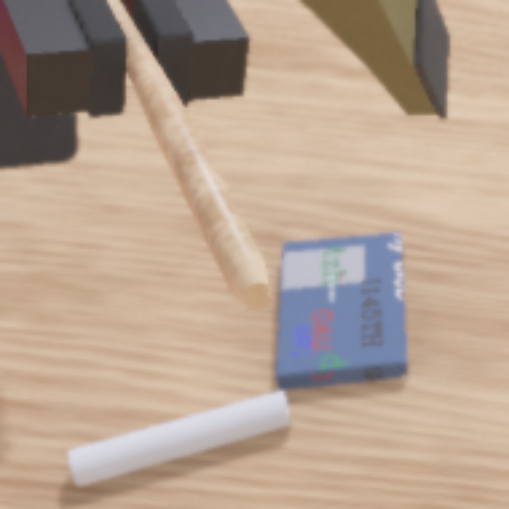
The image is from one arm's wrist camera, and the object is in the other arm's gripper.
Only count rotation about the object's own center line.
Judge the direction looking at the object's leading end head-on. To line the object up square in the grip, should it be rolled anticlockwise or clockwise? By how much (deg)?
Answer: Clockwise, 15°
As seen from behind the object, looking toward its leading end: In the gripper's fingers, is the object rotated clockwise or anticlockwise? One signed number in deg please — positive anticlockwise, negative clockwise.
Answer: -15
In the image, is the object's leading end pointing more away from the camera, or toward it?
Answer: Toward
